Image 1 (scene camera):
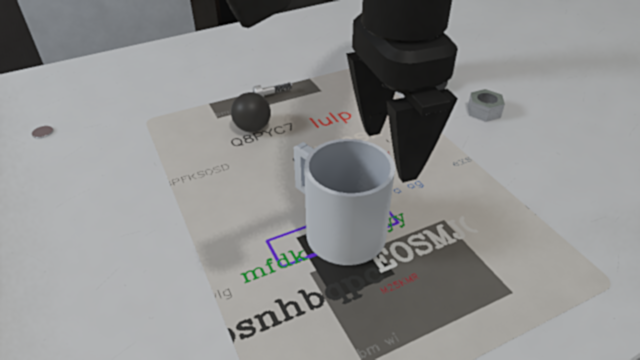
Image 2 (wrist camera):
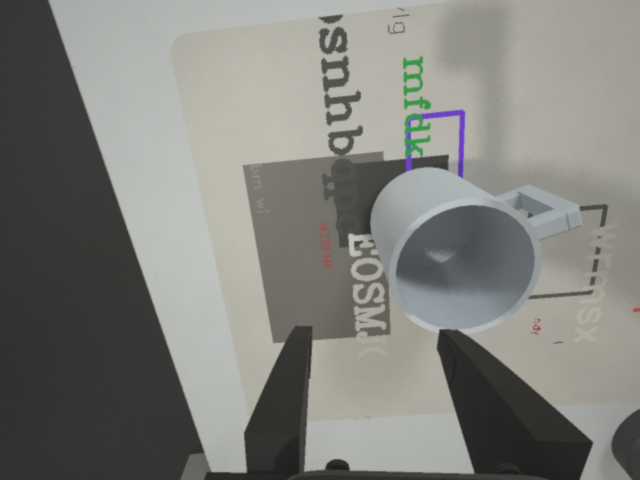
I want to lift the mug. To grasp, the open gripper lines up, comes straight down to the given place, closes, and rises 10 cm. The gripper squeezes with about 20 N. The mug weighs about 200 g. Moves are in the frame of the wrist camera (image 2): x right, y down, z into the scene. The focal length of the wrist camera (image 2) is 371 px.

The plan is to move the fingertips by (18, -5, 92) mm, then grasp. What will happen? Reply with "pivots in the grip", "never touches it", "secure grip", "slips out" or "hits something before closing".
hits something before closing

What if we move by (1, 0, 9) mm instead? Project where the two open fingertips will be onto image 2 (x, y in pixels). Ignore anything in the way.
(314, 330) and (432, 332)

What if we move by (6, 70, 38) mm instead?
(326, 457) and (425, 460)
